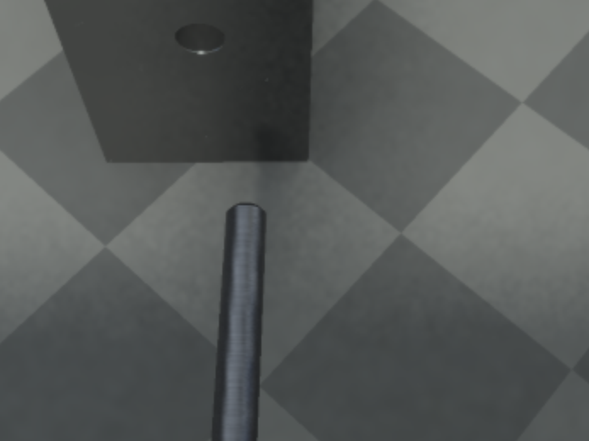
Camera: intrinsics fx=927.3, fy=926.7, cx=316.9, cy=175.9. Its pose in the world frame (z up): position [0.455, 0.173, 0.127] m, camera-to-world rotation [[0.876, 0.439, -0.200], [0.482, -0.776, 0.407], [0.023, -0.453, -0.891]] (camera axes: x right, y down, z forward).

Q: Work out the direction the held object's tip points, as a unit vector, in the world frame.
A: [-0.47, 0.88, -0.04]
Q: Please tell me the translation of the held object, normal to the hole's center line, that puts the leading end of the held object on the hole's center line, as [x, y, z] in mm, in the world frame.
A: [-5.2, -3.0, 0.2]
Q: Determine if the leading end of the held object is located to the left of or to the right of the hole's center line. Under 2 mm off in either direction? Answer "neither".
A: right
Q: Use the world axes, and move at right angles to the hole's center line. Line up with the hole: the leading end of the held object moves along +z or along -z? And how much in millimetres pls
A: 0 mm
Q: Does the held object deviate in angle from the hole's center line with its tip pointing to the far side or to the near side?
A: far side
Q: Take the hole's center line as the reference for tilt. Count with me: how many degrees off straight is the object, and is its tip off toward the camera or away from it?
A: 2 degrees, away from the camera.
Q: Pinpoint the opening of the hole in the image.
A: [200, 38]
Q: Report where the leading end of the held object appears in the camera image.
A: [246, 208]
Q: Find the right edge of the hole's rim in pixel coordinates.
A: [224, 39]
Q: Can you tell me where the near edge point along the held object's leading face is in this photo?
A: [247, 202]
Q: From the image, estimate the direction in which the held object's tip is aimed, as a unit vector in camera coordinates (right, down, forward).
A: [0.01, -0.87, 0.49]
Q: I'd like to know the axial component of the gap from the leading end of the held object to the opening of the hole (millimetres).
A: 23
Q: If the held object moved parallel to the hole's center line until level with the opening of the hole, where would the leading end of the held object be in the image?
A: [249, 39]
